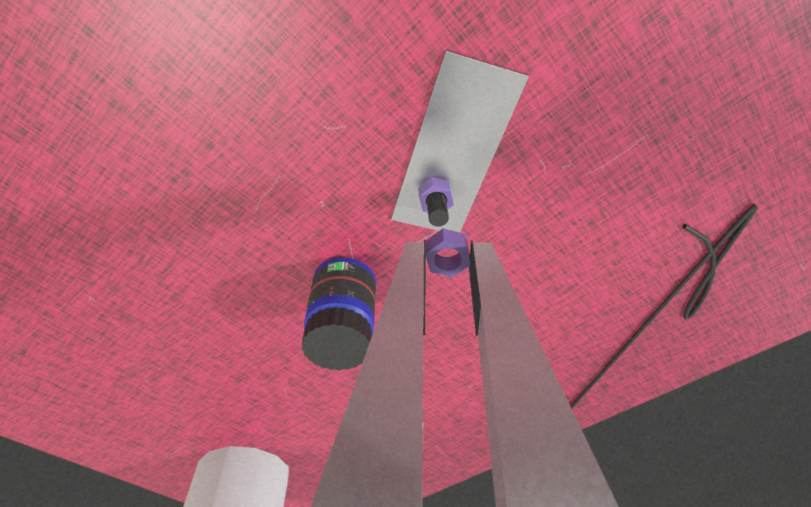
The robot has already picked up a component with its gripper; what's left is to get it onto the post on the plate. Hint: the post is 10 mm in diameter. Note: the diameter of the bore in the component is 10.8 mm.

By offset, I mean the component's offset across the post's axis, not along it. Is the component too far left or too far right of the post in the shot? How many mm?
Right, 2.0 mm
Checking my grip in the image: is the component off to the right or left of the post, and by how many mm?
Right, 2.0 mm
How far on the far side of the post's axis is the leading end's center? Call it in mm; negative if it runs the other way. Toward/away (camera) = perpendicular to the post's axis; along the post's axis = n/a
-12.4
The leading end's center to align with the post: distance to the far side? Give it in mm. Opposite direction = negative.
12.4
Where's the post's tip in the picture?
[438, 218]
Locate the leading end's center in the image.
[447, 246]
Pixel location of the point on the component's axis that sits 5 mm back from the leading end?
[447, 254]
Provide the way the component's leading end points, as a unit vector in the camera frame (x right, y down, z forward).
[0.03, -0.62, 0.78]
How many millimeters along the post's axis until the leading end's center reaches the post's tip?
38.0 mm
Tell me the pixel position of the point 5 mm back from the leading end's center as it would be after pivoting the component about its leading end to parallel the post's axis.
[448, 254]
